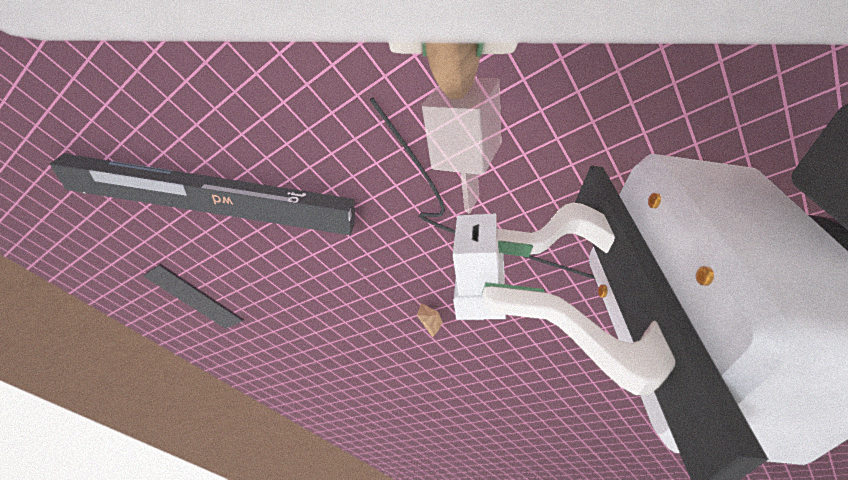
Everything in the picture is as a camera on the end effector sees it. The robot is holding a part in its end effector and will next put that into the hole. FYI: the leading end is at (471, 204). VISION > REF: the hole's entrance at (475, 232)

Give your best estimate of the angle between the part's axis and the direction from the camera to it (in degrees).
53
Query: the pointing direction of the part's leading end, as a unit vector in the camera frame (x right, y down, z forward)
[0.14, 0.74, 0.66]
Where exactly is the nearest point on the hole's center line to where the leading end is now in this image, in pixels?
(471, 196)
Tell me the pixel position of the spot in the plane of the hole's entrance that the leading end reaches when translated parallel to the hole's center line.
(475, 240)
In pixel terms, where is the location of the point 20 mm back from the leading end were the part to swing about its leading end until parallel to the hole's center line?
(464, 134)
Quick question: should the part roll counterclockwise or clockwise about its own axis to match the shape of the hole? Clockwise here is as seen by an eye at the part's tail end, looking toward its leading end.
counterclockwise
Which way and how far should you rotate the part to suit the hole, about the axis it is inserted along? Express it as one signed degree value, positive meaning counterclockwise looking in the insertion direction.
+16°
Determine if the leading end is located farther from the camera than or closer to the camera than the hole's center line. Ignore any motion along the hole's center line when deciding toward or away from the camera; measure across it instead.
closer
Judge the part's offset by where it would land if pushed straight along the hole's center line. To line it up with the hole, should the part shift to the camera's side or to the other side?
the other side
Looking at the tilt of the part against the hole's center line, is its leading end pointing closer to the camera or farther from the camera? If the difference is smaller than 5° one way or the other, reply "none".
none
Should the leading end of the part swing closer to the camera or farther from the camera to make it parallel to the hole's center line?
closer
